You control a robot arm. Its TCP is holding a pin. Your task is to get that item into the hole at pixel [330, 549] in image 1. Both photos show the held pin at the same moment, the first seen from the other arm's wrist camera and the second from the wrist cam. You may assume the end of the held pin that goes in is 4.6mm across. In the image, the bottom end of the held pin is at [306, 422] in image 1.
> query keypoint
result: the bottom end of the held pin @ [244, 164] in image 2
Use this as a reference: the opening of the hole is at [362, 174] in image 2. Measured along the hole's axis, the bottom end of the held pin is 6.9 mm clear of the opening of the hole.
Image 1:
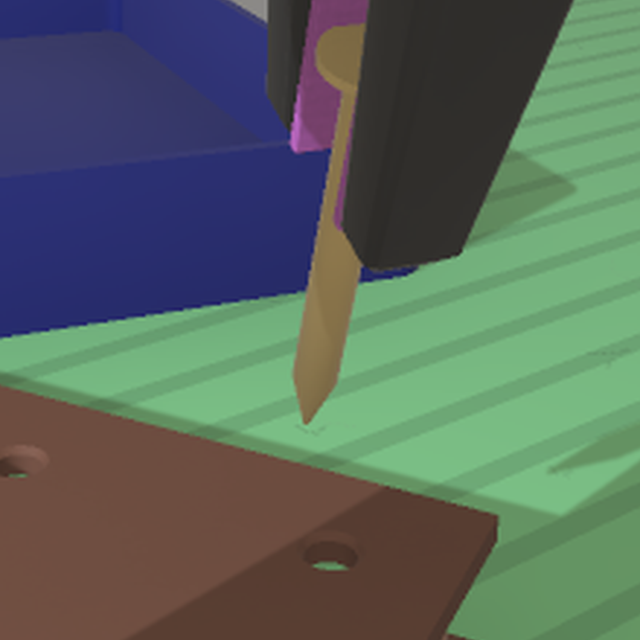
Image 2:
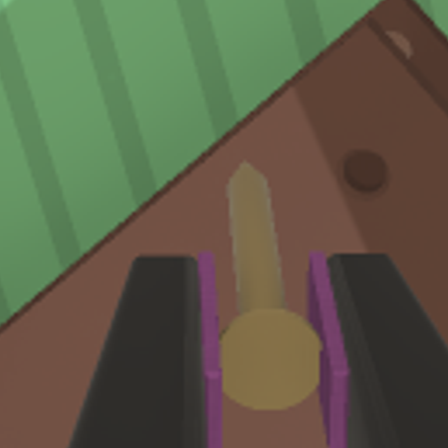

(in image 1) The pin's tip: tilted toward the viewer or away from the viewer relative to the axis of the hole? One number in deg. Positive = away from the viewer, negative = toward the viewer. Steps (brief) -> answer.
If it were straight, the pin would be seen about 61° from end-on
It's seen about 42° from end-on
Its back end leans 61 - 42 = 19° toward the viewer, so its tip points away from the viewer
Answer: 19
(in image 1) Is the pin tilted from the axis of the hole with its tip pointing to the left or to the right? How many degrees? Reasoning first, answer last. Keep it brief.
Tip at [306, 422]
20 mm back along its center line: [333, 282]
If it were straight, that would be at [313, 243]
The difference has a component of 21.5 px to the right
At about 10.37 px/mm, that's 21.5 / 10.37 = 2.1 mm
Its back end leans asin(2.1 / 20) = 6° that way, so its tip points to the left
Answer: left, 6°
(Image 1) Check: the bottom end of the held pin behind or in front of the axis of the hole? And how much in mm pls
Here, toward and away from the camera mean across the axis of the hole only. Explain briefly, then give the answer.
Image 1: tip at [306, 422], hole at [330, 549]
Image 2: tip at [244, 164], hole at [362, 174]
Let g be the gap along the axis, d the offset away from image 1's camera, and s the offset to the right in image 1
s ≈ -3.1 mm
In image 1 it looks 12.7 mm out along the axis: 0.83 g + 0.56 d + 0.01 s = 12.7
In image 2 it looks -12.2 mm across the axis (right is positive): -1.0 d - 0.08 s = -12.2
Solving: g = 6.9 mm, d = 12.4 mm
Answer: behind, 12.4 mm
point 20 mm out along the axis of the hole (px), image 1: [340, 365]
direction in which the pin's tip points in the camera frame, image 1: [-0.10, 0.76, 0.65]
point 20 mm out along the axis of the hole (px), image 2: [320, 238]
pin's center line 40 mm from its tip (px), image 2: [265, 329]
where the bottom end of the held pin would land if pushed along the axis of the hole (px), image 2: [261, 144]
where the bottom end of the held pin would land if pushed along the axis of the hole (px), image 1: [303, 480]
